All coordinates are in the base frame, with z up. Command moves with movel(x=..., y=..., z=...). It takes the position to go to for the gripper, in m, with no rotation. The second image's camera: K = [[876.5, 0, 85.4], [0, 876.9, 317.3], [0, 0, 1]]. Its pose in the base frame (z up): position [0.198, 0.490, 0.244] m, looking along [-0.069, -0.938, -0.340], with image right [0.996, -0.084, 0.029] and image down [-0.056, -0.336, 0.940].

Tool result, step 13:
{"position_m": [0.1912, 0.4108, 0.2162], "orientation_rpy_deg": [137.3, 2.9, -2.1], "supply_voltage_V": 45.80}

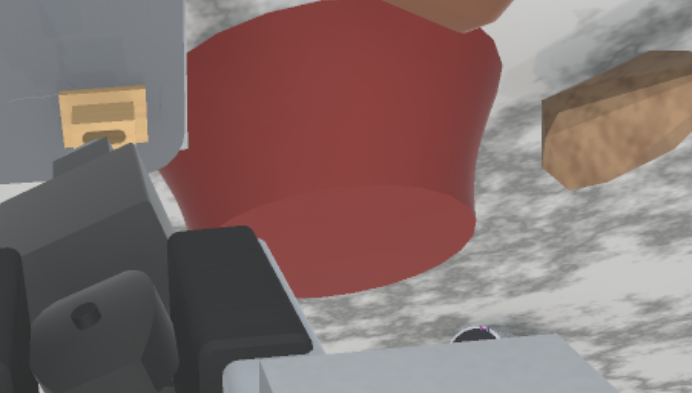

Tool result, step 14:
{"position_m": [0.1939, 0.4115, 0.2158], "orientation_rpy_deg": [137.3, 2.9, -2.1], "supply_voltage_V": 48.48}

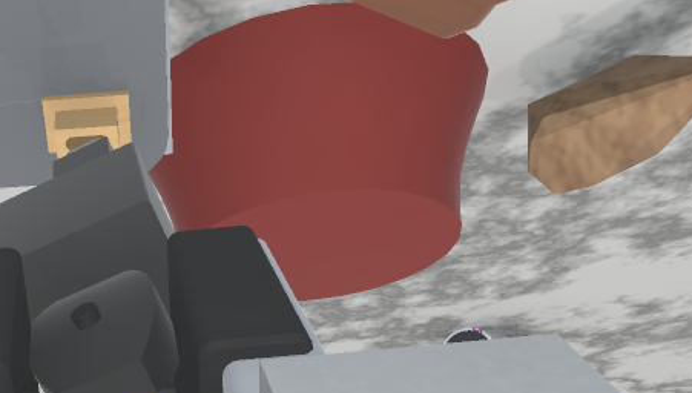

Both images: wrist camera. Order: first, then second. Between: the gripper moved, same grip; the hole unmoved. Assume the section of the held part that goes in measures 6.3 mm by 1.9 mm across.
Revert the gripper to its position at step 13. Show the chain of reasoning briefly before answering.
Now at [0.1939, 0.4115, 0.2158]
Move by [-0.0027, -0.0007, 0.0004]
x: 0.1939 - 0.0027 = 0.1912
y: 0.4115 - 0.0007 = 0.4108
z: 0.2158 + 0.0004 = 0.2162
Final answer: movel(x=0.1912, y=0.4108, z=0.2162)

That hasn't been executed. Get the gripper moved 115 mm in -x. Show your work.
Now at [0.1939, 0.4115, 0.2158]
Move by [-0.1150, 0.0000, 0.0000]
x: 0.1939 - 0.1150 = 0.0789
y: 0.4115 + 0.0000 = 0.4115
z: 0.2158 + 0.0000 = 0.2158
Final answer: movel(x=0.0789, y=0.4115, z=0.2158)
